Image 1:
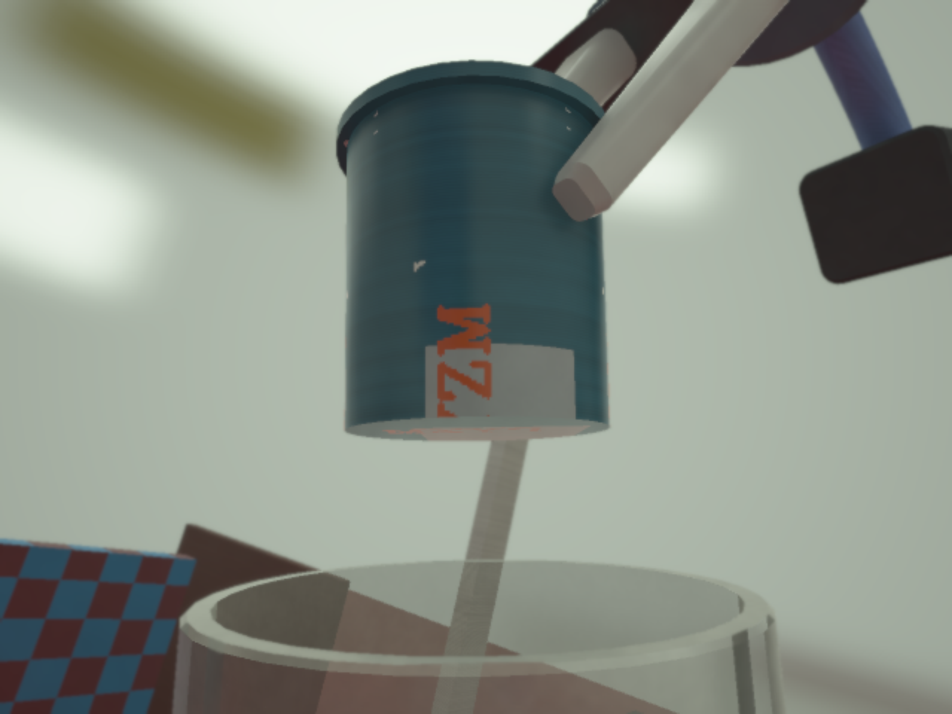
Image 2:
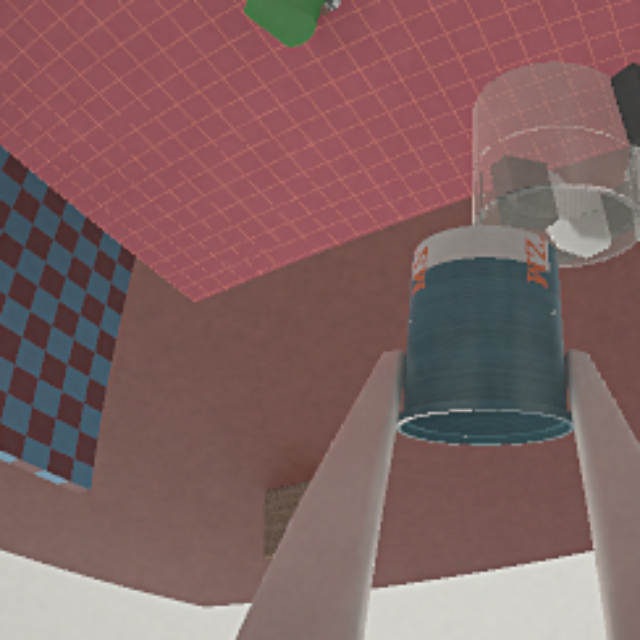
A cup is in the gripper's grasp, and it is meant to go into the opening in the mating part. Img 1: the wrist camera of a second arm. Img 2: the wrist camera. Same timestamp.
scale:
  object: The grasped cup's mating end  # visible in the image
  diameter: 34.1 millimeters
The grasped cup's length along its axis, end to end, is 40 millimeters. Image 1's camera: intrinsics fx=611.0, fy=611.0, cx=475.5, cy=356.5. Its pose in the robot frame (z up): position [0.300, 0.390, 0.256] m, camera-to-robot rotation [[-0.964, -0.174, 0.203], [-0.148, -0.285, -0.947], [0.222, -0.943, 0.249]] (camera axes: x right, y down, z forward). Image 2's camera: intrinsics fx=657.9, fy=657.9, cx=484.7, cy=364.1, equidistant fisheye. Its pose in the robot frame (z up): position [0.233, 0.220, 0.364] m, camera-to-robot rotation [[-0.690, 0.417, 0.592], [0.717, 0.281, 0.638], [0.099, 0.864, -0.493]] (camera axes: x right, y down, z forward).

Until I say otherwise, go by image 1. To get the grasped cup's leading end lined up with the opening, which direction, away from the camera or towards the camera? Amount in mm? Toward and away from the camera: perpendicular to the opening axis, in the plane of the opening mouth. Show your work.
Image 1: leading end at [477, 431], opening at [477, 590]
Image 2: leading end at [485, 260], opening at [559, 231]
Let g be the gap along the axis, d the offset away from image 1's camera, and s the offset to the right in image 1
s ≈ 0.2 mm
In image 1 it looks 19.5 mm out along the axis: 0.99 g + 0.15 d = 19.5
In image 2 it looks -17.8 mm across the axis (right is positive): -0.73 d + 0.68 s = -17.8
Solving: g = 16.0 mm, d = 24.6 mm
Final answer: towards, 24.6 mm
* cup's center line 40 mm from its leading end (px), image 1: [473, 154]
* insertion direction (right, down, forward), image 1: [0.01, 0.98, -0.21]
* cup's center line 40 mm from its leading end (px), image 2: [485, 427]
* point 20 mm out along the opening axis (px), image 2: [563, 300]
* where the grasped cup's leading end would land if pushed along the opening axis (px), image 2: [485, 202]
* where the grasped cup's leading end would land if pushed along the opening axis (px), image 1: [479, 558]
